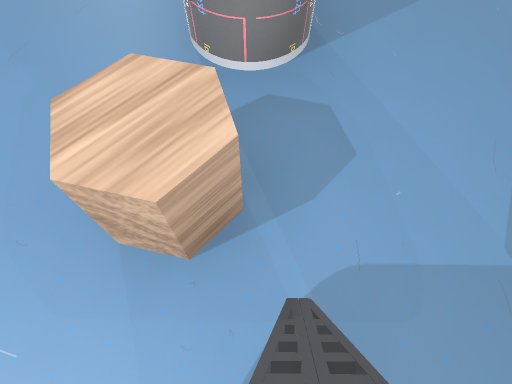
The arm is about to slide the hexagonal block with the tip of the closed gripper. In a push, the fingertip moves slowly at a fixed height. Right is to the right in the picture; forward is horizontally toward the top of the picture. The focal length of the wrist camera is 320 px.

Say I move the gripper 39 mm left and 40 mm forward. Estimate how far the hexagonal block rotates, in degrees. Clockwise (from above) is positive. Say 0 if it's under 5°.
0
